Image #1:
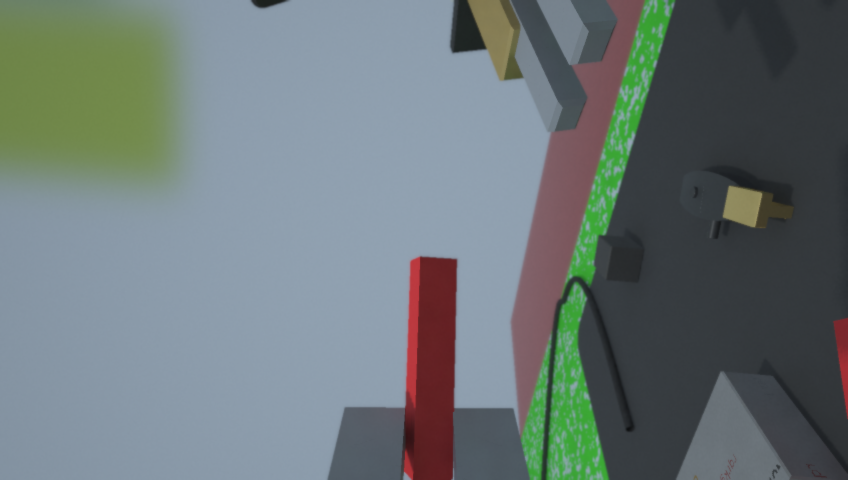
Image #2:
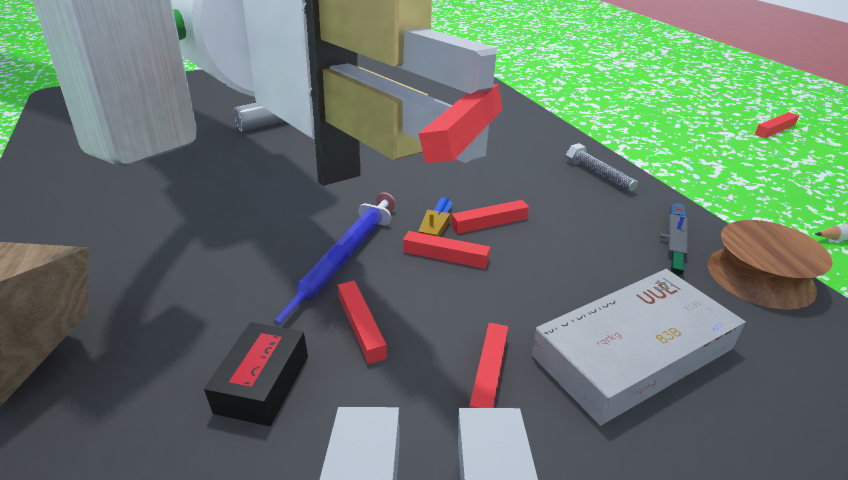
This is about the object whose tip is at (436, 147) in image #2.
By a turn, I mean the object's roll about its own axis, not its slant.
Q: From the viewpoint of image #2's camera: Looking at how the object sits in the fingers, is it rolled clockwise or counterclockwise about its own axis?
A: counterclockwise
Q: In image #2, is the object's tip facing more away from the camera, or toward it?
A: toward
